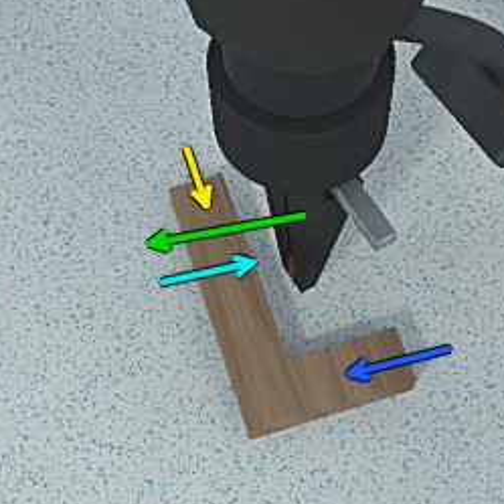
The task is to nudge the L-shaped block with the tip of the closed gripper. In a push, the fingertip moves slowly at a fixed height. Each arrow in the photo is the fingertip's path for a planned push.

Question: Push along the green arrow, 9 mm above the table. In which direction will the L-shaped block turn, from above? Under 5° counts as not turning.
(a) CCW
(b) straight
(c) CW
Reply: a
